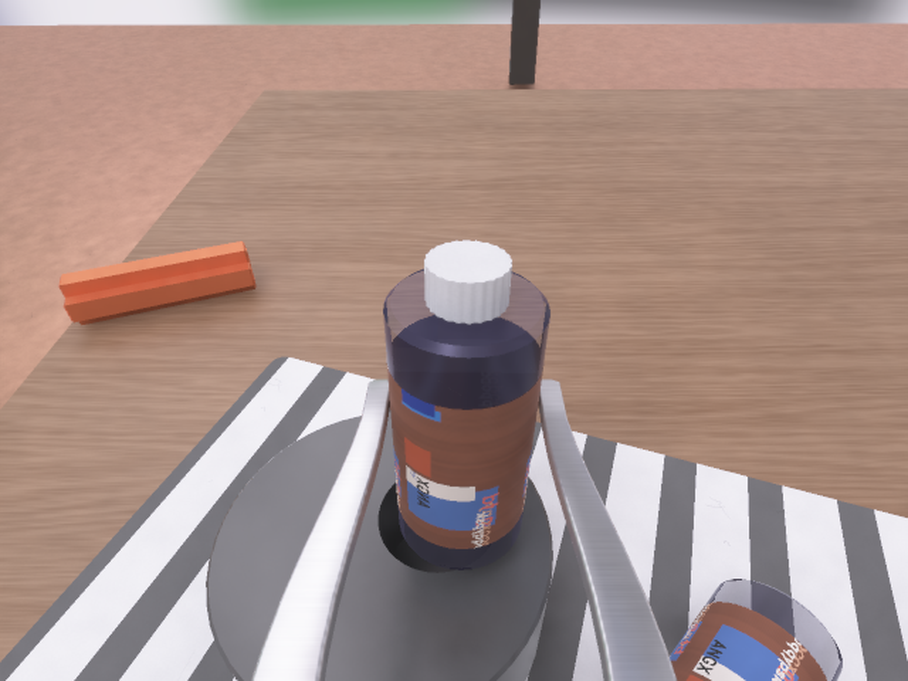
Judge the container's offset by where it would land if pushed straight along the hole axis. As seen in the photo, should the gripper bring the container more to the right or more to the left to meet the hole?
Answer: It should bring it more to the left.
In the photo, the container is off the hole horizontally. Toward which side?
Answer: The right side
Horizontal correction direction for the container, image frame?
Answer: left
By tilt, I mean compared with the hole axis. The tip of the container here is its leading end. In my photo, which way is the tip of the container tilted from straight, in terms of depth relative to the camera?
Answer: Toward the camera
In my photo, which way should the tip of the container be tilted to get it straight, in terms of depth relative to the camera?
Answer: Away from the camera
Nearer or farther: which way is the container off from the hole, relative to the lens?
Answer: Nearer
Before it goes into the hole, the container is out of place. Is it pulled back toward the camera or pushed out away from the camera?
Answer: Pulled back
